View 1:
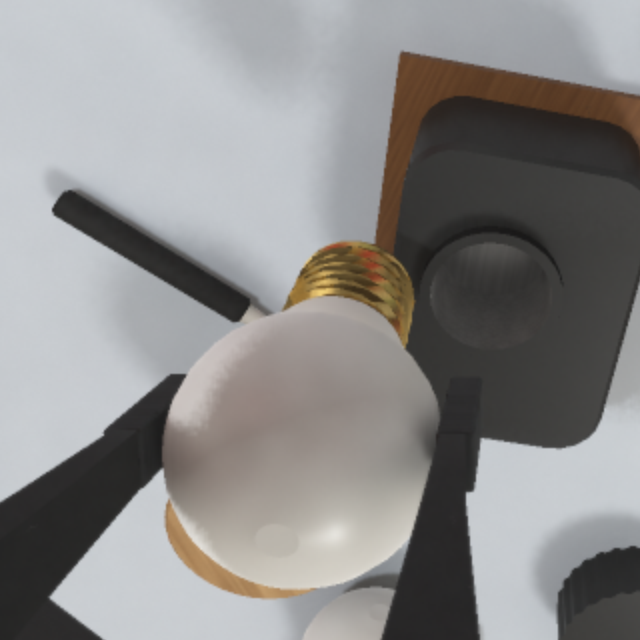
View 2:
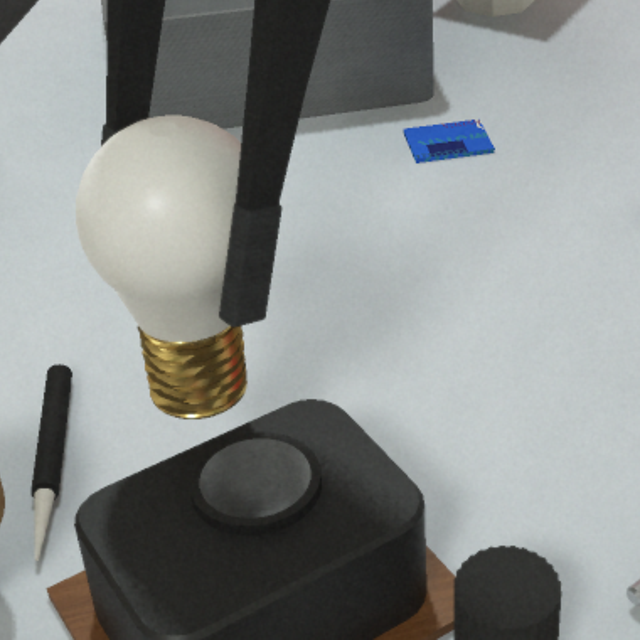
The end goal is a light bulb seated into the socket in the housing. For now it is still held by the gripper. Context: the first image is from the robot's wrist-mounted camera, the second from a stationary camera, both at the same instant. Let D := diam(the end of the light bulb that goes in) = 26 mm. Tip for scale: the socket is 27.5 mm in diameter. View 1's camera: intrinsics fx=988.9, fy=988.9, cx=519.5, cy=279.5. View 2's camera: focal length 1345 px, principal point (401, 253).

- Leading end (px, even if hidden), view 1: (356, 291)
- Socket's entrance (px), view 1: (491, 297)
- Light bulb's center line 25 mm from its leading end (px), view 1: (337, 352)
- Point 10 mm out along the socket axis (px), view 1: (489, 320)
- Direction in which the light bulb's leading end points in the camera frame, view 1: [0.00, -0.46, 0.89]
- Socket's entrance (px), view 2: (255, 477)
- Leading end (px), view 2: (199, 388)
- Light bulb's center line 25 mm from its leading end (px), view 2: (188, 312)
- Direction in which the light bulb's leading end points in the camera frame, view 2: [0.02, 0.82, 0.58]
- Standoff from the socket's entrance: 7.7 mm
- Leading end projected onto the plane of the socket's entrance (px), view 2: (202, 411)
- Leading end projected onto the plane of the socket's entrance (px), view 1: (361, 274)
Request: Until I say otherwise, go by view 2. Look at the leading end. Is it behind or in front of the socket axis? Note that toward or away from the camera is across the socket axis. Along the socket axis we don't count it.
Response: Behind
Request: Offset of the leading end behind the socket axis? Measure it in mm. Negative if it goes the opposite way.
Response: 27.3
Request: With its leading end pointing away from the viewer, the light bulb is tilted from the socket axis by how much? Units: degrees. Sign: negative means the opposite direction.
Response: 0
